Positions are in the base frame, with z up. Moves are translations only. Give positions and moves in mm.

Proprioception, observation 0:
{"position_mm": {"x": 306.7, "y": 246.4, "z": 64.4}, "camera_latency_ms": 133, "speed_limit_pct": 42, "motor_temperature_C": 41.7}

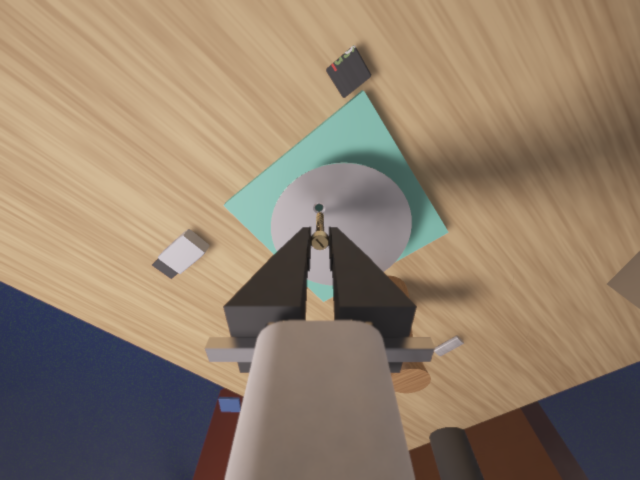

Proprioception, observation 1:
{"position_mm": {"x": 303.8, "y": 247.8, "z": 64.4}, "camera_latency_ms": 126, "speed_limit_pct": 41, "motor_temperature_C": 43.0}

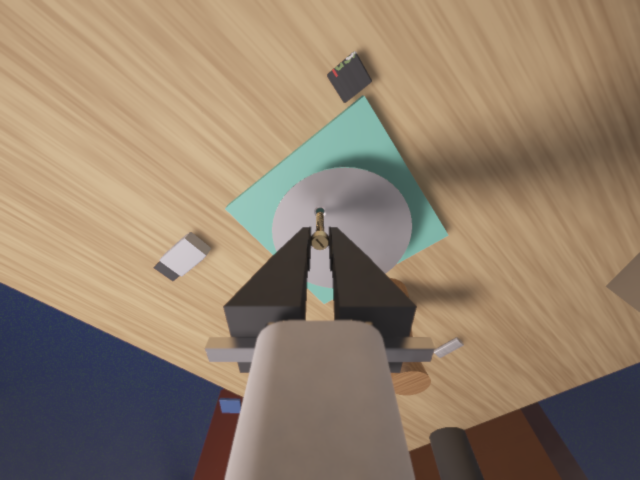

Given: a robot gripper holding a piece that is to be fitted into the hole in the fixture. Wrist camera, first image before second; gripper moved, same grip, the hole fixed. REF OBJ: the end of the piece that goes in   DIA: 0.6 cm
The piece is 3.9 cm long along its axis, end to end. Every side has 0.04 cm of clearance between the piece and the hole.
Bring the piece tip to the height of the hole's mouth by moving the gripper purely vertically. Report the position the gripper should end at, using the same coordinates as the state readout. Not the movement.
{"x": 303.8, "y": 247.8, "z": 58.8}

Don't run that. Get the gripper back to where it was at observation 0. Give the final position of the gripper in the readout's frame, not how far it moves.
{"x": 306.7, "y": 246.4, "z": 64.4}

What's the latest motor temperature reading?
43.0 C
